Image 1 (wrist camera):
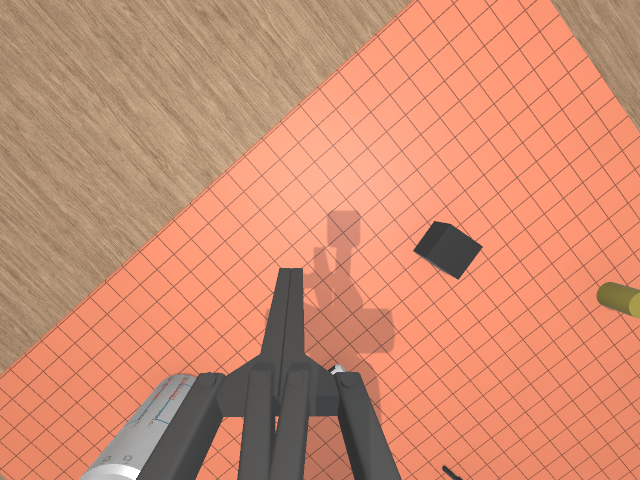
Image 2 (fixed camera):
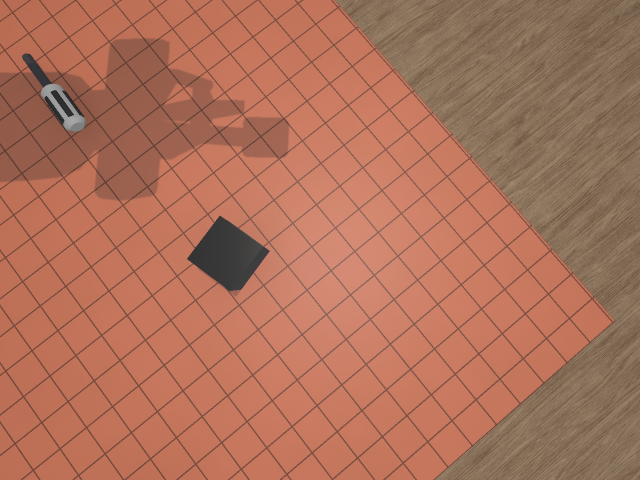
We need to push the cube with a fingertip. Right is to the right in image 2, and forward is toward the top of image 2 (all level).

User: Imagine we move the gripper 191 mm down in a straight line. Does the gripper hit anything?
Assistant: Yes
